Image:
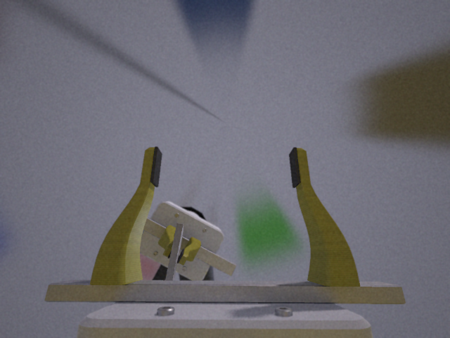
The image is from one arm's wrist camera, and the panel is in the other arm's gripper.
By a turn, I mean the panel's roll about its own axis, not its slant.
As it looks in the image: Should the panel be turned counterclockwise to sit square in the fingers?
No
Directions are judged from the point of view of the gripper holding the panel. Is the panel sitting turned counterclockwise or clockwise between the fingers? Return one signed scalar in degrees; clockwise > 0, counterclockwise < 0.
18
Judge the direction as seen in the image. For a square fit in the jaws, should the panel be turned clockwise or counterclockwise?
Clockwise
